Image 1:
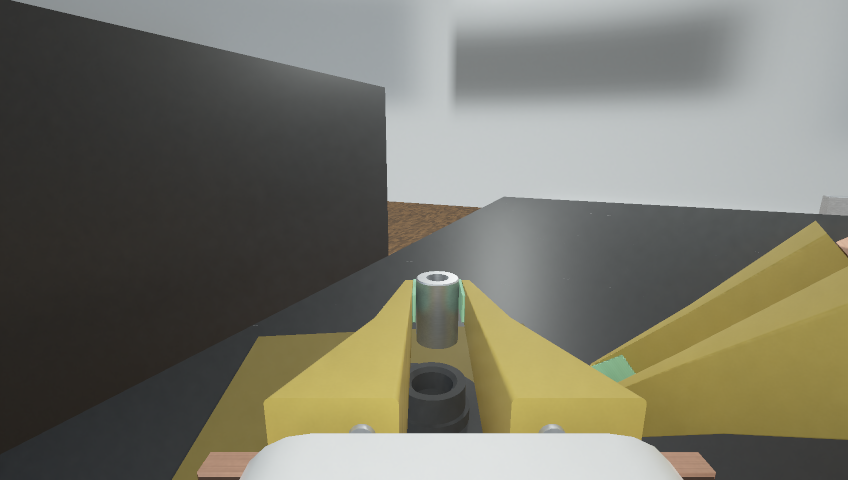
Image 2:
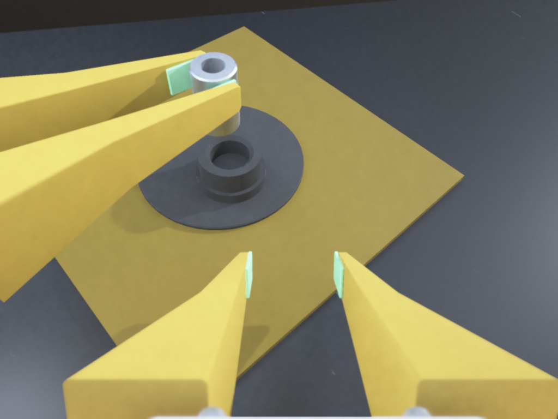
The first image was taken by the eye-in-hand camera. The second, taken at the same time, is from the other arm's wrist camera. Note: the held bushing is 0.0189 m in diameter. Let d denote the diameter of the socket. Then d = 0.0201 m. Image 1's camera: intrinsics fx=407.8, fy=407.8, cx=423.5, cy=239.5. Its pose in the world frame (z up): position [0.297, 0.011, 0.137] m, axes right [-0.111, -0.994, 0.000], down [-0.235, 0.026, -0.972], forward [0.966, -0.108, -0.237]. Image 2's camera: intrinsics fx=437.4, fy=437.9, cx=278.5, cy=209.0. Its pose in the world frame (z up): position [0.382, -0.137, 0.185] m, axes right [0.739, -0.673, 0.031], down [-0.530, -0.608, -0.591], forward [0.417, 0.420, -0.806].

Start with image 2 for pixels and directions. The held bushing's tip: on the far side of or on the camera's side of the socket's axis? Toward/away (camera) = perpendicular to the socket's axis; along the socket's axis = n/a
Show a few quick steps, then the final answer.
Image 2: bottom at (218, 121), socket at (229, 152)
Image 1: bottom at (436, 338), socket at (432, 379)
Let g be the gap along the axis, d the offset away from image 2's camera, and s the offset to the right in image 2
s ≈ -3.6 mm
In image 2 it looks 13.8 mm out along the axis: 0.69 g + 0.72 d + 0.01 s = 13.8
In image 1 it looks 2.1 mm across the axis (right is positive): -0.89 d + 0.45 s = 2.1
Solving: g = 24.4 mm, d = -4.2 mm
Final answer: Camera's side

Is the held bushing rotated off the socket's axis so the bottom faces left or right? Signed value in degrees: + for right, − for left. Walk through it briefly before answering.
Bottom at (218, 121)
20 mm back along its center line: (215, 85)
If it were straight, that would be at (215, 85)
The difference has a component of 0.0 px left
At about 2.45 px/mm, that's 0.0 / 2.45 = 0.0 mm
Its top leans asin(0.0 / 20) = 0° that way
Final answer: 0

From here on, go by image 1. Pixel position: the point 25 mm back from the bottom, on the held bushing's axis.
(437, 286)

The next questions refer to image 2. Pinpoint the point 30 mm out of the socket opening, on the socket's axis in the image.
(225, 104)

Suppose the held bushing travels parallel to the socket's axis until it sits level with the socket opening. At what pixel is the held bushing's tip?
(222, 158)

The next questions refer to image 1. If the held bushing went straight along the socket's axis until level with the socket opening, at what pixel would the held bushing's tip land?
(436, 386)
